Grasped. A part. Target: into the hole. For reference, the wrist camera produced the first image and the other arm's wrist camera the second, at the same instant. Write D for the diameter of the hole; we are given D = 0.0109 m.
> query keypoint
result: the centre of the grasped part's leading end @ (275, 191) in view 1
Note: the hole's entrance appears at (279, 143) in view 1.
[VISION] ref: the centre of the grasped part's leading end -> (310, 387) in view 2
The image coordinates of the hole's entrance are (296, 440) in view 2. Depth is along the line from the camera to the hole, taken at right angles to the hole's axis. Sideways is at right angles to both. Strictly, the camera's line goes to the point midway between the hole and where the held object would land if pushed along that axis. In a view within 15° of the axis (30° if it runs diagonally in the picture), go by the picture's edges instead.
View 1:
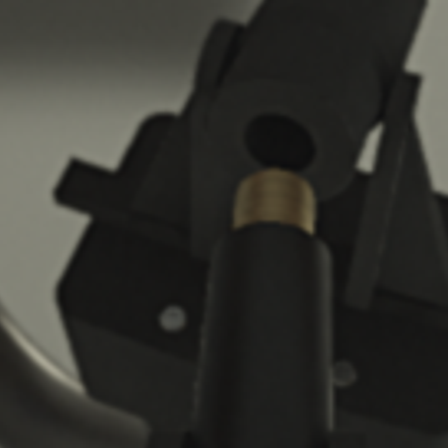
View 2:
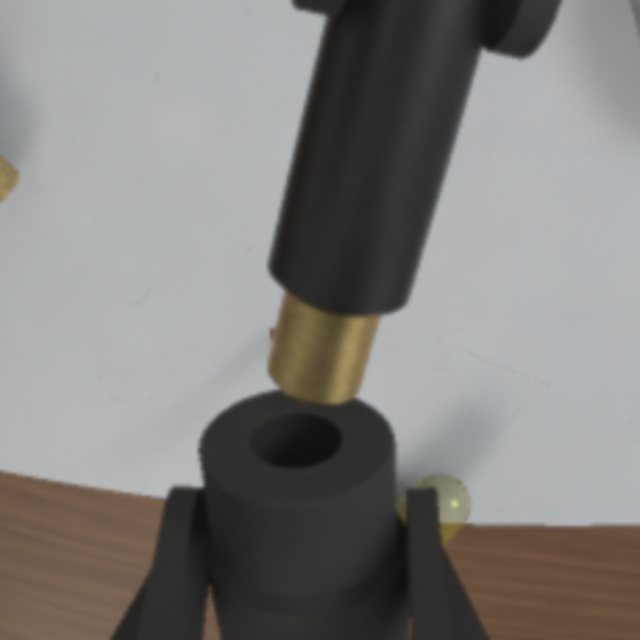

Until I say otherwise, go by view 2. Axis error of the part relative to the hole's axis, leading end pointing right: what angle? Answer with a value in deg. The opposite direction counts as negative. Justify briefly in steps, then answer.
Leading end at (310, 387)
30 mm back along its center line: (376, 137)
If it were straight, that would be at (296, 131)
The difference has a component of 79.4 px right
At about 10.09 px/mm, that's 79.4 / 10.09 = 7.9 mm
Its rear end leans asin(7.9 / 30) = 15° that way, so its leading end points left
Answer: -15
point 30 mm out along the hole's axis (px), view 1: (207, 289)
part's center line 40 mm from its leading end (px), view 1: (262, 428)
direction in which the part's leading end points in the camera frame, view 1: [0.00, -0.51, 0.86]
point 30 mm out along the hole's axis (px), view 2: (279, 207)
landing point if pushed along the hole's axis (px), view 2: (314, 446)
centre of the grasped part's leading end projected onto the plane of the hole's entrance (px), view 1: (293, 154)
